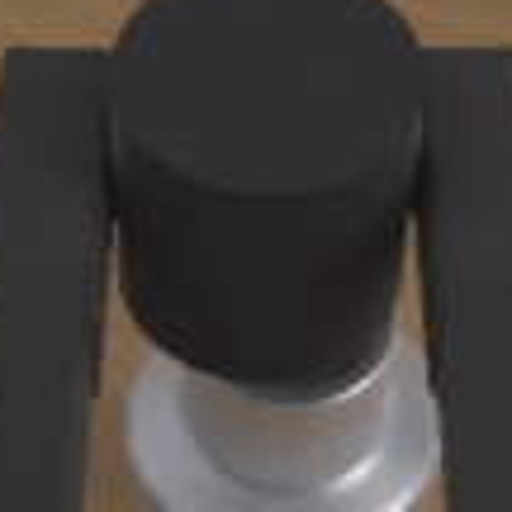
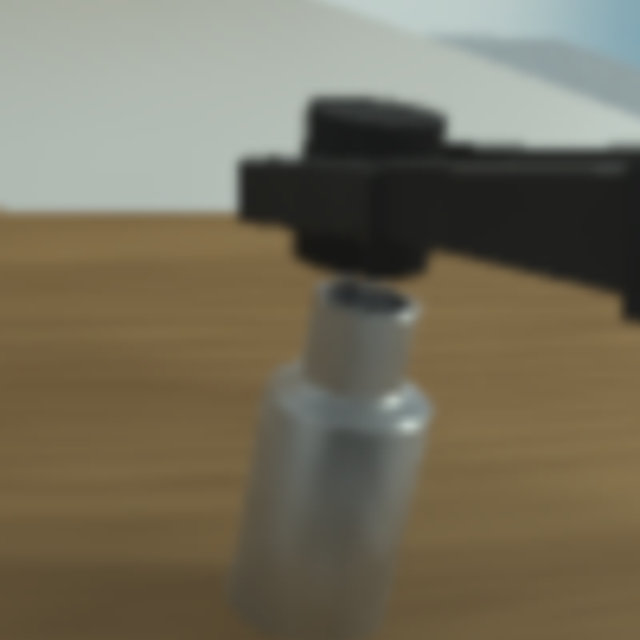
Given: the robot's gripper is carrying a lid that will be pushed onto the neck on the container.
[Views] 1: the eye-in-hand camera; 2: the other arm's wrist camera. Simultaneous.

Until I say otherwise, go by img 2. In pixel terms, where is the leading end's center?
[359, 260]

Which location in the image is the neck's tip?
[366, 297]

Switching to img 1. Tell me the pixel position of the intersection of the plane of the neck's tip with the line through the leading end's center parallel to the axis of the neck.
[257, 311]

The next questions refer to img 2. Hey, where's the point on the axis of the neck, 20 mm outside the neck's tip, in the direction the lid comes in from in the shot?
[386, 182]

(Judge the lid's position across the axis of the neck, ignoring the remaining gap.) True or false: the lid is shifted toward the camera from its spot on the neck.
True

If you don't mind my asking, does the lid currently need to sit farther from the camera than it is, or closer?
farther

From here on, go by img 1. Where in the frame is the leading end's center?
[260, 269]

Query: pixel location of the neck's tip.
[291, 316]

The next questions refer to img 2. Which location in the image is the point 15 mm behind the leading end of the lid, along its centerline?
[370, 171]

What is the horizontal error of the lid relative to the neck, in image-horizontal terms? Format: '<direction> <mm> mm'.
left 2 mm

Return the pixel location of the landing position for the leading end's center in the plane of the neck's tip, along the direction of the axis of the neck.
[352, 298]

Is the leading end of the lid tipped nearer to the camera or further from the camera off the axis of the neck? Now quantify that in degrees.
Nearer, 2°

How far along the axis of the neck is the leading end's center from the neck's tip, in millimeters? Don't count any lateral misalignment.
7 mm

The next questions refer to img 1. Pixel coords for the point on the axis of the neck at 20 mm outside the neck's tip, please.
[301, 183]

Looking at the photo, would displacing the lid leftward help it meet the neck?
No

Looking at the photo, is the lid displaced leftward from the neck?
Yes
